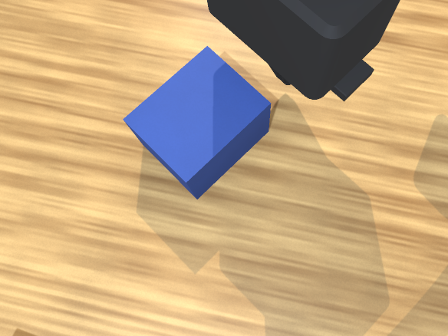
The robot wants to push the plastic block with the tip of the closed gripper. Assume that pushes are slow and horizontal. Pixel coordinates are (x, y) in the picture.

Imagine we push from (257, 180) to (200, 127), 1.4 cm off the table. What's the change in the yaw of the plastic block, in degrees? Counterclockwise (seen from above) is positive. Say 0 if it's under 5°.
0
